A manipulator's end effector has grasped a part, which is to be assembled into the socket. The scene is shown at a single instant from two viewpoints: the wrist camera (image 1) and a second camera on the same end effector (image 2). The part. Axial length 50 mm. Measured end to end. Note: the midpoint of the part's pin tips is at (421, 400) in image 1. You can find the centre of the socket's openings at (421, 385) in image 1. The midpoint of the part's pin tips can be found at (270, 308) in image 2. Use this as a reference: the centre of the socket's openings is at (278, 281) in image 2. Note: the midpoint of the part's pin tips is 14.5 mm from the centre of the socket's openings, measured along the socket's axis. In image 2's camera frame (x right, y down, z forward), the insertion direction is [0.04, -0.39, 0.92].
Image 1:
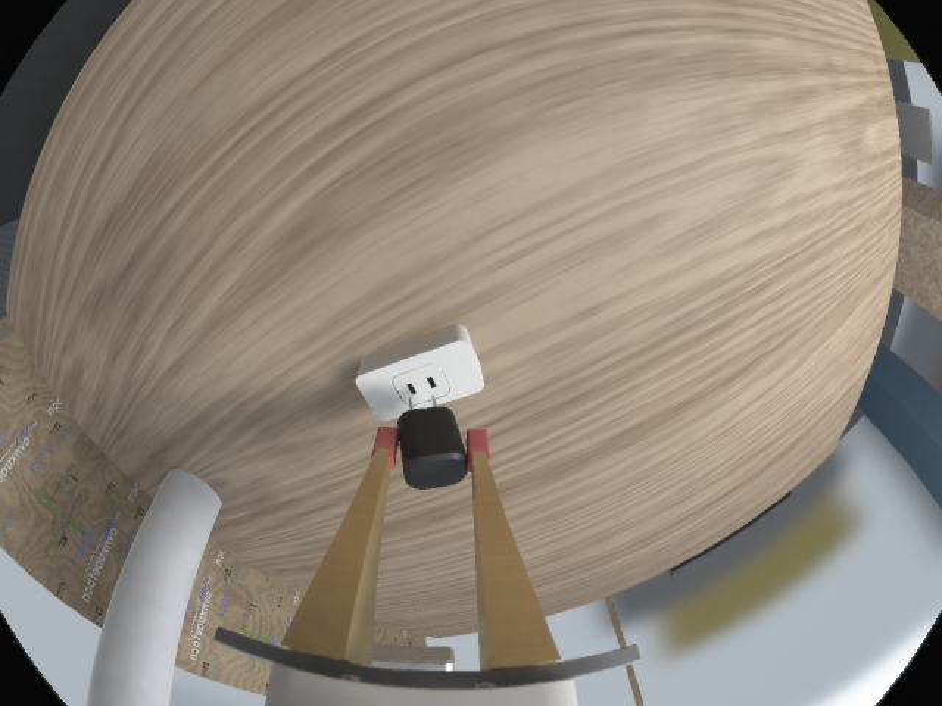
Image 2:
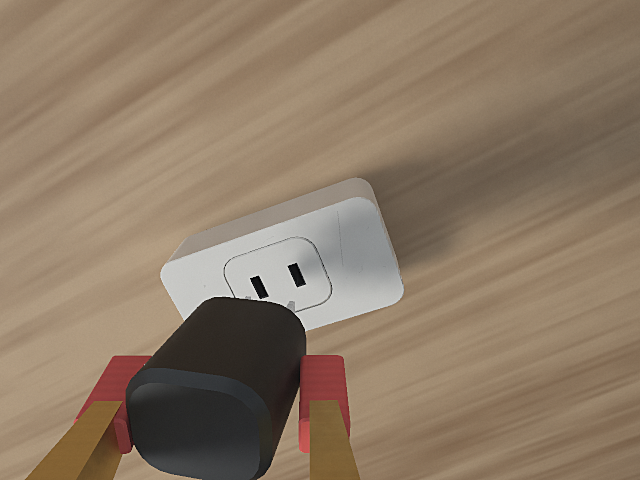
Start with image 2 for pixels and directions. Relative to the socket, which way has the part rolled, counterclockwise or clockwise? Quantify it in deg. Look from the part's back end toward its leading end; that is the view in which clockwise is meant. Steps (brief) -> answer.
Across its leading end, its midline runs from (246, 305) to (295, 310)
Matched to the socket, that would run from (248, 313) to (293, 302)
So it's rolled about 22° clockwise
Answer: clockwise, 22°

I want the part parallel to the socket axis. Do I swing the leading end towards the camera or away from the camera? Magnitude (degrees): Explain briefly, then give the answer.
If it were straight, the part would be seen about 32° from end-on
It's seen about 32° from end-on
Its back end leans 32 - 32 = 0°
Answer: 0°

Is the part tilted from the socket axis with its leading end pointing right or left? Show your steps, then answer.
Leading end at (270, 308)
50 mm back along its center line: (194, 433)
If it were straight, that would be at (235, 449)
The difference has a component of 43.3 px left
At about 5.42 px/mm, that's 43.3 / 5.42 = 8.0 mm
Its back end leans asin(8.0 / 50) = 9° that way, so its leading end points right
Answer: right

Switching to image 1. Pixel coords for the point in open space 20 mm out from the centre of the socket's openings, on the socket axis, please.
(420, 408)

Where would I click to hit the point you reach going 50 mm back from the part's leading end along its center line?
(436, 474)

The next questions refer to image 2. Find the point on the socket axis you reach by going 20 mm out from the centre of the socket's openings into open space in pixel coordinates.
(269, 316)

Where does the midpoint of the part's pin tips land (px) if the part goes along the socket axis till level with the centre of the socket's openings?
(276, 283)

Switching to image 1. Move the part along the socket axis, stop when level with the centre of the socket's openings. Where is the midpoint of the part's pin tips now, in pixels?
(422, 384)

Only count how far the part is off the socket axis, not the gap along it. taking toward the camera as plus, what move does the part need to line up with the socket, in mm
-0.9 mm

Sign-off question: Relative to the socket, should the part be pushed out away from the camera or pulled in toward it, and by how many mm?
Out away from the camera, 0.9 mm
